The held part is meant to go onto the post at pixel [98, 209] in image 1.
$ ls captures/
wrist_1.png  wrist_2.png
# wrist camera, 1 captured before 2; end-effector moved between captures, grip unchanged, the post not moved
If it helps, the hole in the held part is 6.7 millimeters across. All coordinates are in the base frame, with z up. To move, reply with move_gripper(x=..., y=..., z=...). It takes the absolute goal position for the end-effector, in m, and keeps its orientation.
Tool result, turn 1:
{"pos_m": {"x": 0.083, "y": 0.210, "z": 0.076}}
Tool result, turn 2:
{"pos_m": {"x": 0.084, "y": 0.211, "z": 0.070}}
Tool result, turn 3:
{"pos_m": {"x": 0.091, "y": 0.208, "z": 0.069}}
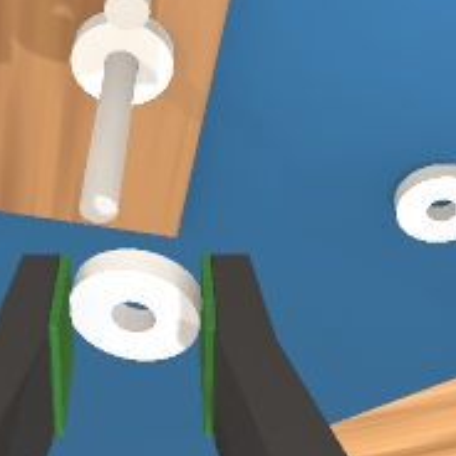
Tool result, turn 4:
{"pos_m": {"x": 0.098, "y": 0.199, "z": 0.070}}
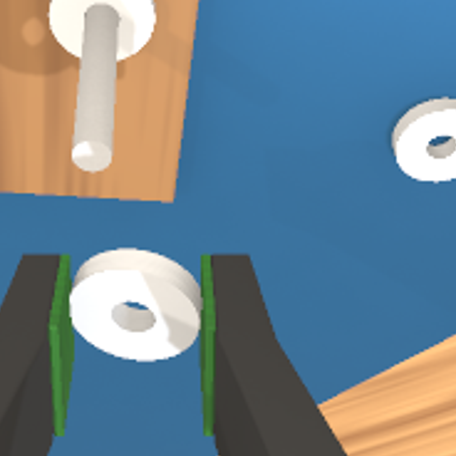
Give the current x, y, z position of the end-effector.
{"x": 0.098, "y": 0.199, "z": 0.070}
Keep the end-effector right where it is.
move_gripper(x=0.098, y=0.199, z=0.070)
